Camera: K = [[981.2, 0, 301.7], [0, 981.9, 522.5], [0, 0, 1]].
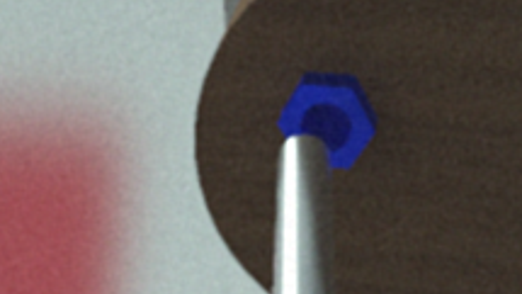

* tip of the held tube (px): (304, 160)
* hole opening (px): (325, 127)
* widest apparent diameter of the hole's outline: 53 px
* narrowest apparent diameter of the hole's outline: 48 px
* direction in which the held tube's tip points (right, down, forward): [0.00, -0.74, 0.67]
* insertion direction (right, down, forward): [0.18, -0.77, 0.61]
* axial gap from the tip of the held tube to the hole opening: 17.3 mm
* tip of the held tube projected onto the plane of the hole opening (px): (320, 113)

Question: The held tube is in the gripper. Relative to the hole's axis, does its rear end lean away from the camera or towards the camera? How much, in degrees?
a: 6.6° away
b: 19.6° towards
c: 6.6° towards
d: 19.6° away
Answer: c

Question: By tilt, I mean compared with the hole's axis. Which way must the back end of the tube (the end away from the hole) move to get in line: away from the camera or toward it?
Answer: Away from the camera

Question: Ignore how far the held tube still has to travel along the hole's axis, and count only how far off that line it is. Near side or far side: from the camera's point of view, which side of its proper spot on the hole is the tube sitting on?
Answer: Near side

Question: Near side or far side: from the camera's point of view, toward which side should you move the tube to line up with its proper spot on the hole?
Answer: Far side

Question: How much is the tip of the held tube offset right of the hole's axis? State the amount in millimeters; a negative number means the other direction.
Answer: -2.0

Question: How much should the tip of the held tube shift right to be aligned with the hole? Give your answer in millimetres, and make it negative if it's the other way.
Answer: +2.0

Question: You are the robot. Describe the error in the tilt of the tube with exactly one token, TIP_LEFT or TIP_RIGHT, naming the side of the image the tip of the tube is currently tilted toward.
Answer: TIP_LEFT

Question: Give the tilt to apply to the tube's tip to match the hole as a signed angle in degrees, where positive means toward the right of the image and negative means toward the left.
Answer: +8.6°
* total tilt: 10.8°
